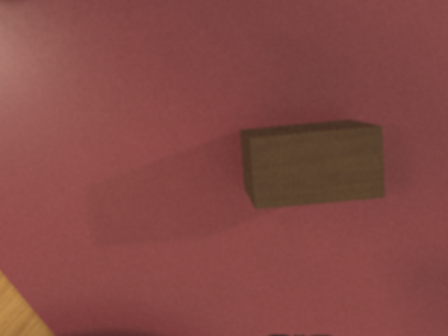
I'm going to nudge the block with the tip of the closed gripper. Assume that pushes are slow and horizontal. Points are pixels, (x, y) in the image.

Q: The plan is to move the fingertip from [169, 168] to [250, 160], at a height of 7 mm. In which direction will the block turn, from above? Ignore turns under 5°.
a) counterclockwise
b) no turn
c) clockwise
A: b
